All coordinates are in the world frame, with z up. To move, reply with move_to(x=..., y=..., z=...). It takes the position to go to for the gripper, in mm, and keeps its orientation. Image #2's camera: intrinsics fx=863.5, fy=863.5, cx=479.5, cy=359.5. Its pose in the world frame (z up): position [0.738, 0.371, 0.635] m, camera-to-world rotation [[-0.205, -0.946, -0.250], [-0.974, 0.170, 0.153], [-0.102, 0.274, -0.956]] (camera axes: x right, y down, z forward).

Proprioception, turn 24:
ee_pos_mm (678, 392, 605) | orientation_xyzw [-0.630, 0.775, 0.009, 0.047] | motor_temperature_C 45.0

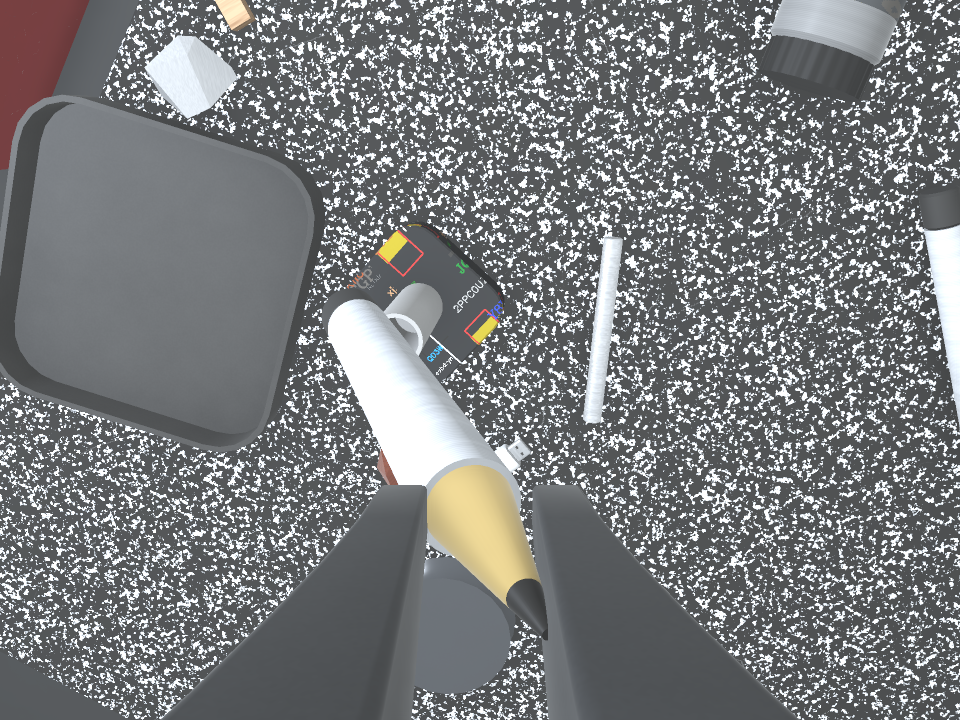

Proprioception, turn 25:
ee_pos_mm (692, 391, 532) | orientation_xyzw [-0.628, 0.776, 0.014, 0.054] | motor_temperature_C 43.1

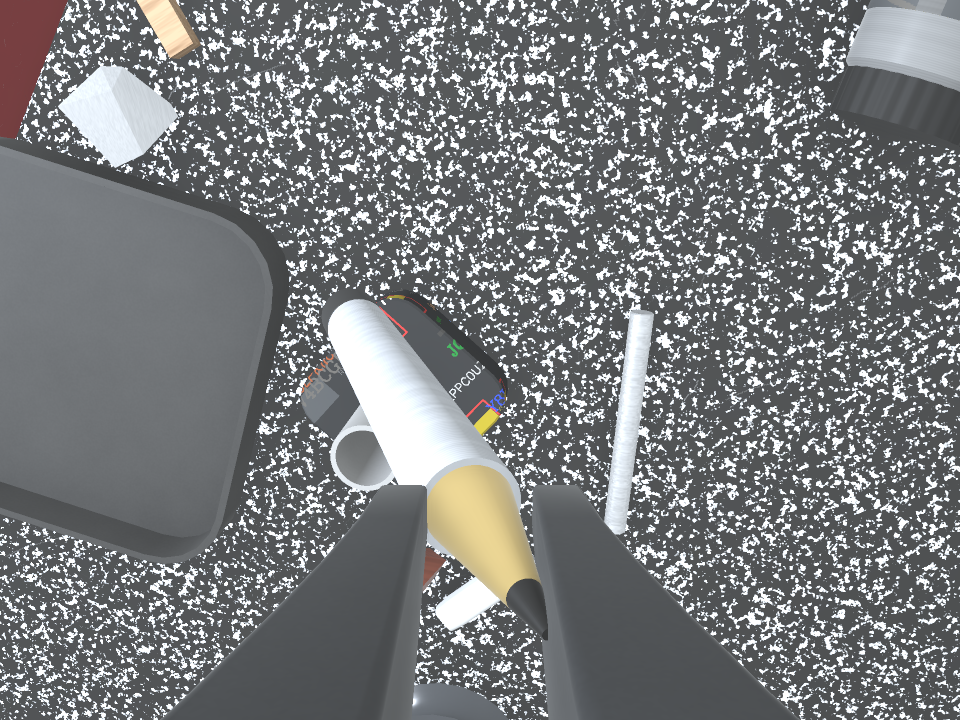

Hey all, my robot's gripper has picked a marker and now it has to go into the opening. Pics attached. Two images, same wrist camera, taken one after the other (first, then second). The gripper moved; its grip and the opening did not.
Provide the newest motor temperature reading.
43.1 C
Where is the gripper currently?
(692, 391, 532)
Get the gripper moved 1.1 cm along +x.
move_to(x=703, y=391, z=532)
